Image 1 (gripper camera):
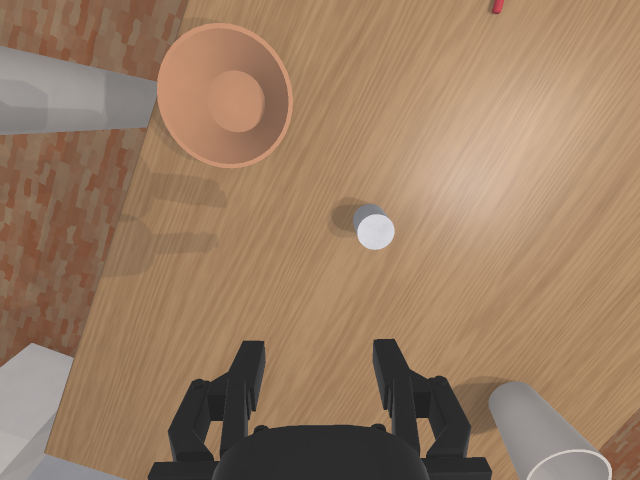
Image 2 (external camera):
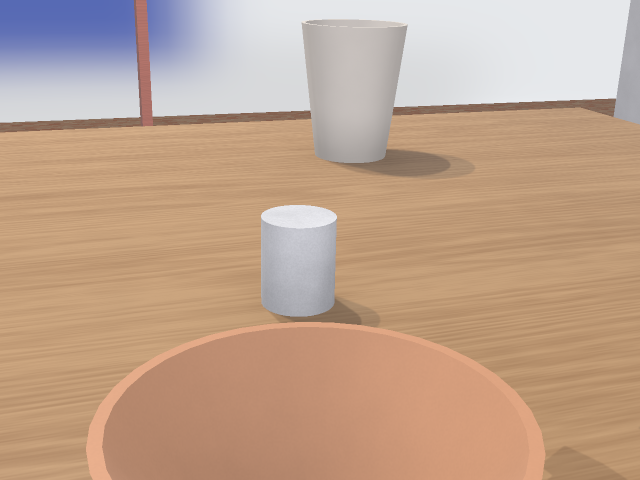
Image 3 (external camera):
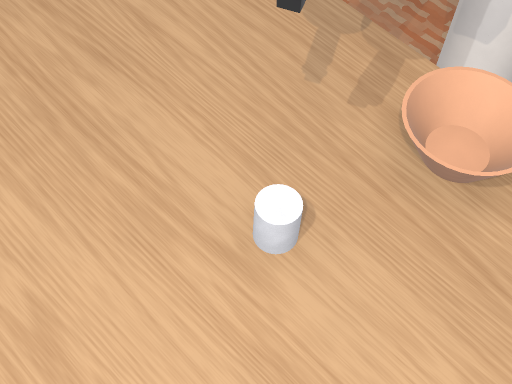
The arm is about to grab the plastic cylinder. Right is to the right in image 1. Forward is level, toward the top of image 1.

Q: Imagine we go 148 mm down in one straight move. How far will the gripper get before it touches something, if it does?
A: All the way
